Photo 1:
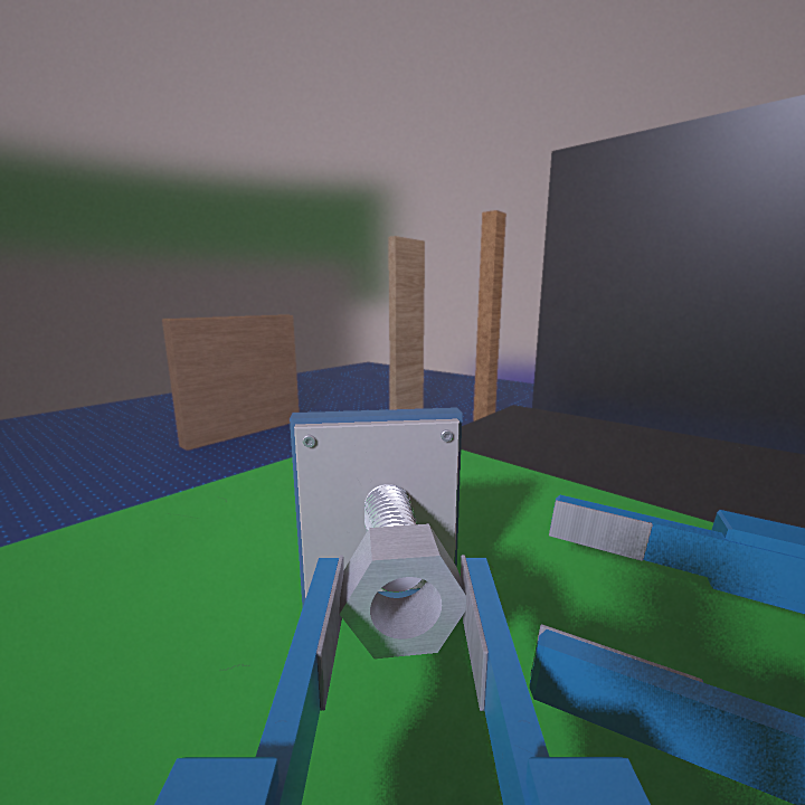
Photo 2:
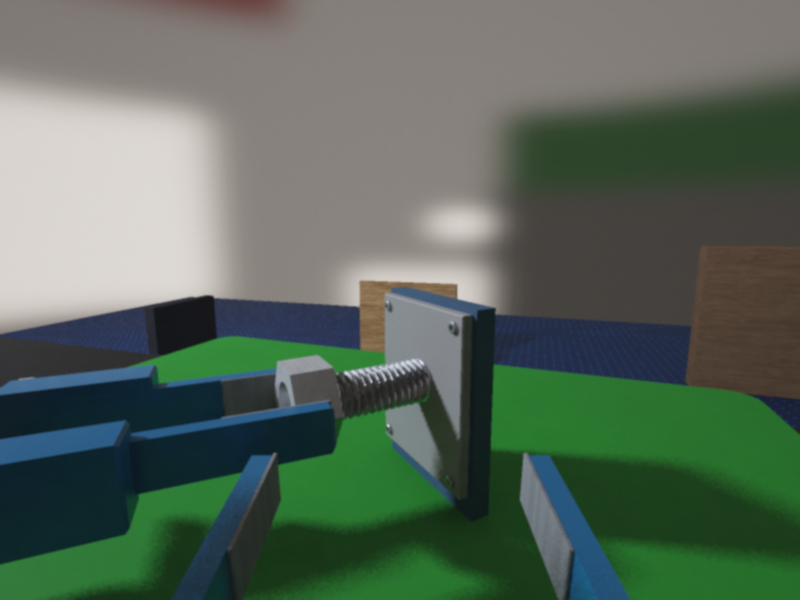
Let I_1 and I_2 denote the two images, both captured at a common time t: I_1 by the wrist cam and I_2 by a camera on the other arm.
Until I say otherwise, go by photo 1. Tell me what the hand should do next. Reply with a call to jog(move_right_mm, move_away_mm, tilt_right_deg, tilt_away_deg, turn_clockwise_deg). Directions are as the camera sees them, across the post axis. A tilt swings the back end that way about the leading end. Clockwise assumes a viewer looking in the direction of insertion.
jog(0.0, 0.0, 0, 0, 0)
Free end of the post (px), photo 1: (398, 567)
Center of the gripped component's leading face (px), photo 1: (399, 570)
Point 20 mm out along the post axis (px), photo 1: (406, 612)
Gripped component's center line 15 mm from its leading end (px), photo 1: (405, 603)
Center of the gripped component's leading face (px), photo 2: (327, 398)
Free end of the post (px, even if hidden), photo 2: (330, 398)
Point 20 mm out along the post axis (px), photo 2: (281, 408)
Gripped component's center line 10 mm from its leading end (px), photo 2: (303, 403)
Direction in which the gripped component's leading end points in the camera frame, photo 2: [0.87, -0.09, 0.48]
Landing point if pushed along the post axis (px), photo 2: (330, 398)
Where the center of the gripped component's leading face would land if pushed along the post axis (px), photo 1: (398, 567)

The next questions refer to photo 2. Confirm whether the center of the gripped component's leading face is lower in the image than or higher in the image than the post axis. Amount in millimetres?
0.0 mm

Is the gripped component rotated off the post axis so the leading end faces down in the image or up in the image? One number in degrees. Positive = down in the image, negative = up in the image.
-0.1
